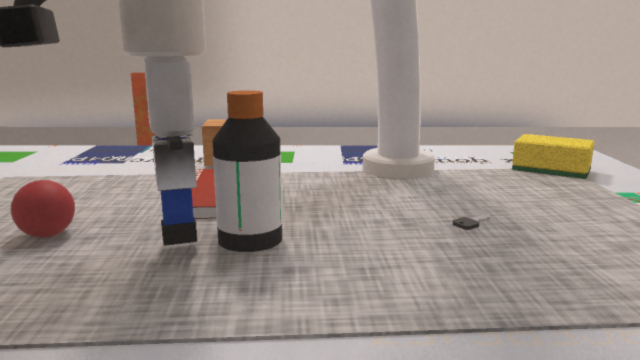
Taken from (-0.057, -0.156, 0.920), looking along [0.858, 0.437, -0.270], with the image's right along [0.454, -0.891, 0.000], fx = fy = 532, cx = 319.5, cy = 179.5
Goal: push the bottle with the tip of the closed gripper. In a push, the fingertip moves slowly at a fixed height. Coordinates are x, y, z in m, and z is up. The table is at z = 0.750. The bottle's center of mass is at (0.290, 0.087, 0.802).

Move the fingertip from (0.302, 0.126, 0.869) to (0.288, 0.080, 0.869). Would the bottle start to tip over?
Yes

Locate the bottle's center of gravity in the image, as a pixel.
(248, 180)
